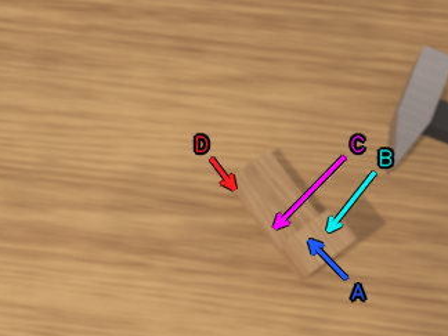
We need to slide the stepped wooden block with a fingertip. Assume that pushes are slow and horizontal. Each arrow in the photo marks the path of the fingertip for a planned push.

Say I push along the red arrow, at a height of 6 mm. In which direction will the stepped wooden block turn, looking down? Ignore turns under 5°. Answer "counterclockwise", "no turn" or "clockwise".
no turn
